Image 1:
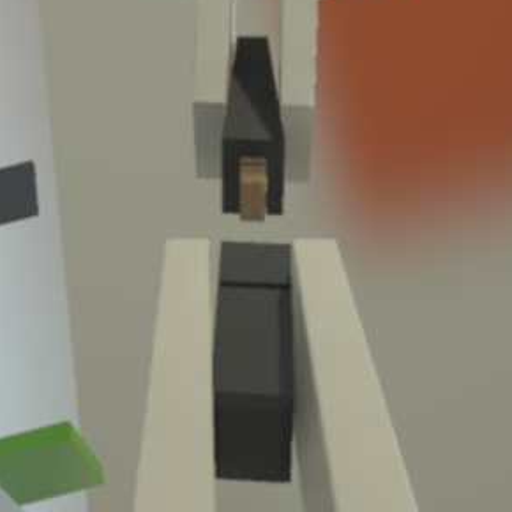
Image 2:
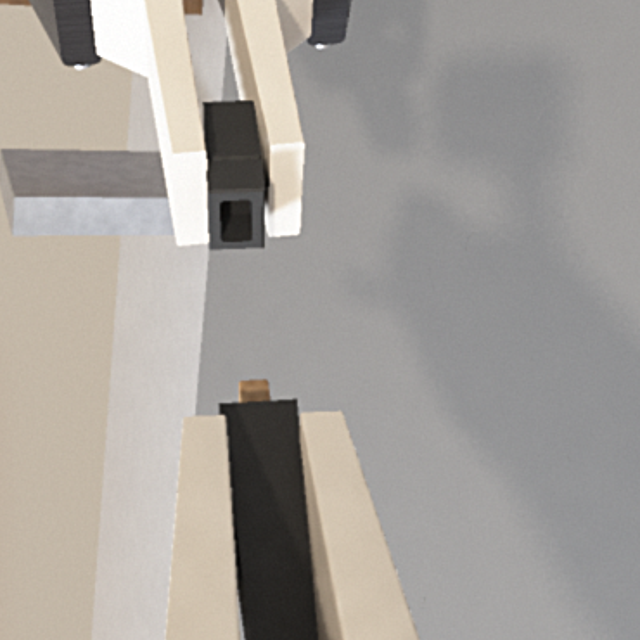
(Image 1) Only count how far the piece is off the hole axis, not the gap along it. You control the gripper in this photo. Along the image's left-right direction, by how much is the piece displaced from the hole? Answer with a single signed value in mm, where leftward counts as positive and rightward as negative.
+1 mm

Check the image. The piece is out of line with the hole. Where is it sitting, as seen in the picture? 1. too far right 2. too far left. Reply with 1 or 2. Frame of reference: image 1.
2

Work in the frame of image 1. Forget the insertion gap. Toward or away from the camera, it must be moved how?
Toward the camera
